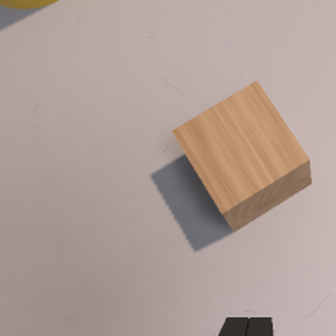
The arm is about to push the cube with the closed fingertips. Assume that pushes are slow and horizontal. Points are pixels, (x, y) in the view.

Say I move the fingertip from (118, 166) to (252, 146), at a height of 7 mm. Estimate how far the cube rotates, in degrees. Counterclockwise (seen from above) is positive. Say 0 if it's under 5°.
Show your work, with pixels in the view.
In the view, it goes mostly right.
The center of mass is at (245, 158). Projected to the push's height, it's at (248, 166).
The push's line passes above the center of mass.
Pushing right, above the center of mass, turns it clockwise.
Answer: -27
